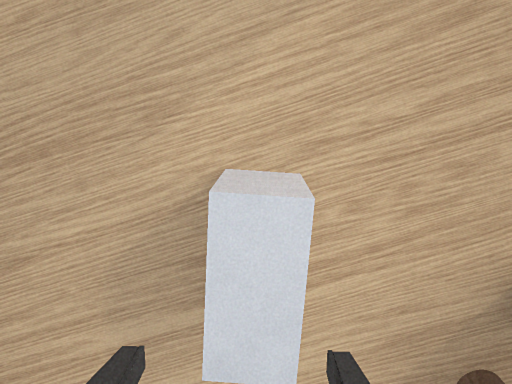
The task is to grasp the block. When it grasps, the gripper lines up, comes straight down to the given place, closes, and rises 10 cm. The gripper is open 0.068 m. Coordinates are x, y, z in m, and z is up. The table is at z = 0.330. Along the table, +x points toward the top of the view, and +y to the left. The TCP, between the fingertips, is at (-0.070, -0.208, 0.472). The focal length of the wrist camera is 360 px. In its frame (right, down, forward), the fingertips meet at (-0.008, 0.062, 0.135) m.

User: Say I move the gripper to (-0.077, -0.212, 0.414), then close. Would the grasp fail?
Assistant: Yes.
